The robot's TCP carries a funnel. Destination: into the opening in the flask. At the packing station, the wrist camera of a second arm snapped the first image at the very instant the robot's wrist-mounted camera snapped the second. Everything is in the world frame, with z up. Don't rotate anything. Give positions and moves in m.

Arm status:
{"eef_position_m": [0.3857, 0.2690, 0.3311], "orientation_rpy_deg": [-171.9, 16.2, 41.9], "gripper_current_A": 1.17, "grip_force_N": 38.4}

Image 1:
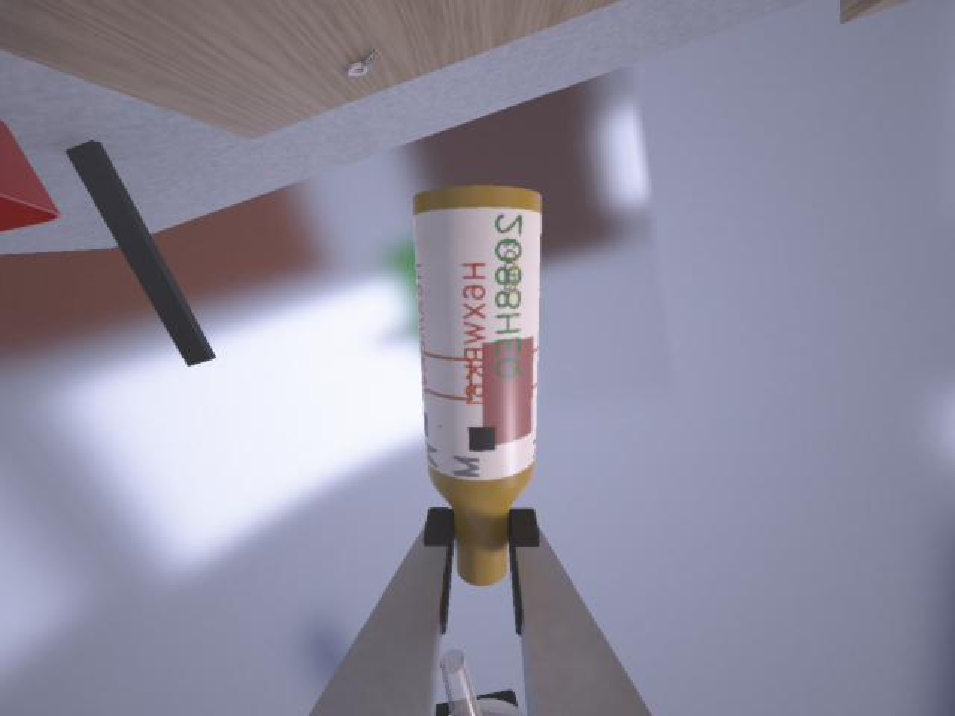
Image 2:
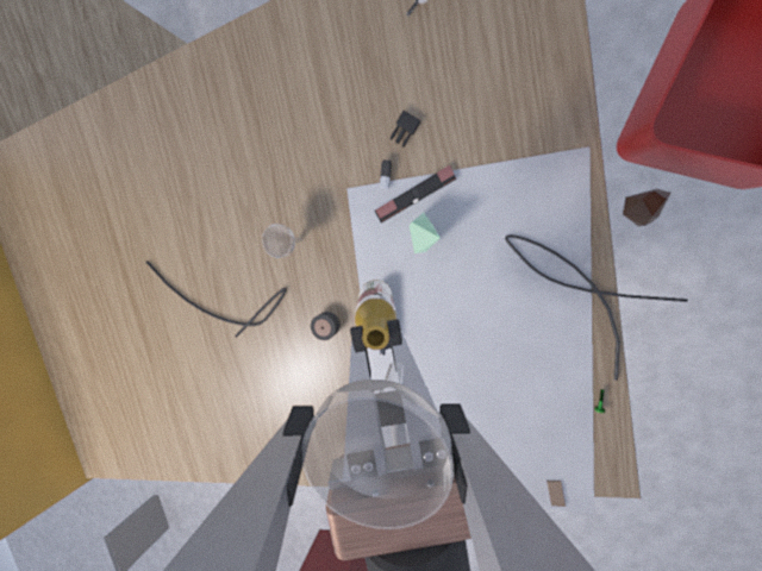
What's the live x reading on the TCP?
0.3857
